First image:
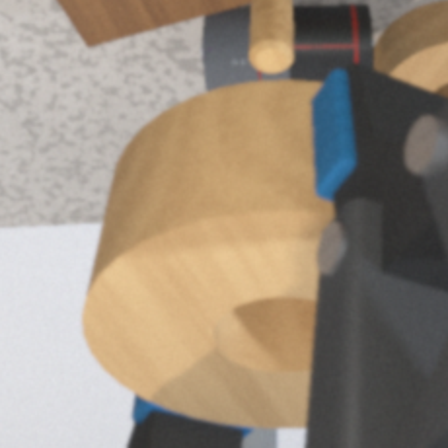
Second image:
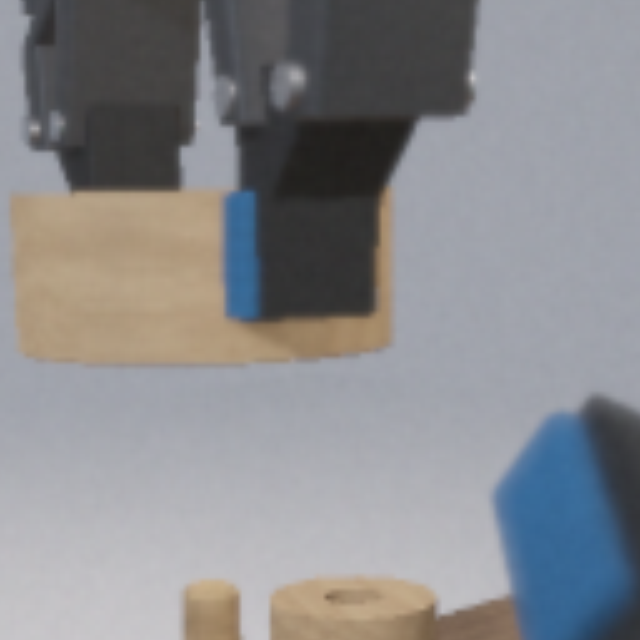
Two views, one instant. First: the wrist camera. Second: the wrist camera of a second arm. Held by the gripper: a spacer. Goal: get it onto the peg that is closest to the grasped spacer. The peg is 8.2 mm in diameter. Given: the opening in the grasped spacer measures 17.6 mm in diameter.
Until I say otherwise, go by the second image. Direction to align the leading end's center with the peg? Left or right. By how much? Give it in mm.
0.4 mm left
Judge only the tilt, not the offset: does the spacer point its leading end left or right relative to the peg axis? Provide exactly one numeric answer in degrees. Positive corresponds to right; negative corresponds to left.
-0.1
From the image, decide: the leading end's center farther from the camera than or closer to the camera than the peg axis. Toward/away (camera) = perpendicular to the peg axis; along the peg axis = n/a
closer
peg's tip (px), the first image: (271, 60)
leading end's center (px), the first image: (283, 203)
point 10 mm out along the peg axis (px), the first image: (270, 99)
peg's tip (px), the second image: (210, 584)
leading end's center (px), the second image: (206, 345)
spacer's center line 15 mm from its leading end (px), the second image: (203, 230)
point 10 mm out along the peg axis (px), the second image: (208, 514)
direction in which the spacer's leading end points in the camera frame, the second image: [0.02, 0.98, 0.19]
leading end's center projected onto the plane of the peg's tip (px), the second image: (213, 590)
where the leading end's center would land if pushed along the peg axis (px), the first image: (282, 51)
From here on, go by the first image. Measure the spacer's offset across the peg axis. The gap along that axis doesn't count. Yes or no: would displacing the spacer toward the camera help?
No
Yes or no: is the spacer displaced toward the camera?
Yes
